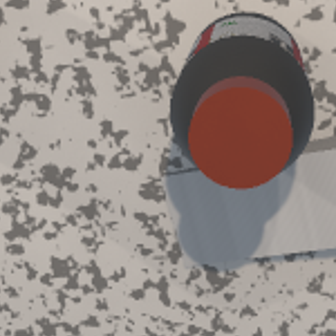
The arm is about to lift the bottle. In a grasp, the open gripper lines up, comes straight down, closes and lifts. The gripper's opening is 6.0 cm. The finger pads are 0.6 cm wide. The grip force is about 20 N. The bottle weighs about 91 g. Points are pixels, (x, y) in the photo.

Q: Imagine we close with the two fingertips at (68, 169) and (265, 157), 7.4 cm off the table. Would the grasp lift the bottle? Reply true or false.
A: false
